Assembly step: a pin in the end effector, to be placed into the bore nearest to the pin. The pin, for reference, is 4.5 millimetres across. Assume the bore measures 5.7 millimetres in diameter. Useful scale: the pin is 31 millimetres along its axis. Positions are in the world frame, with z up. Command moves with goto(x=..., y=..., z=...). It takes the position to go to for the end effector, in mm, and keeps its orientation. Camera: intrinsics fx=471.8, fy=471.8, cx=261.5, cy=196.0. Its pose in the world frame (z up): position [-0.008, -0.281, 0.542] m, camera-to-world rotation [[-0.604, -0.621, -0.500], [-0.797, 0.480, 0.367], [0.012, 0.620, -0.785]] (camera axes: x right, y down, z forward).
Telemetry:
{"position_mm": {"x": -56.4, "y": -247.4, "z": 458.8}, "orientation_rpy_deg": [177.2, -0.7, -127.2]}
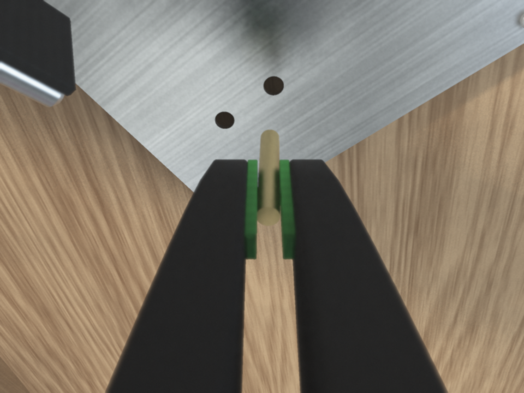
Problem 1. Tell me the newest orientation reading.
[177.2, -0.7, -127.2]
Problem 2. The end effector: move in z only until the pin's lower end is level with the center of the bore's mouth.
goto(x=-56.4, y=-247.4, z=436.2)
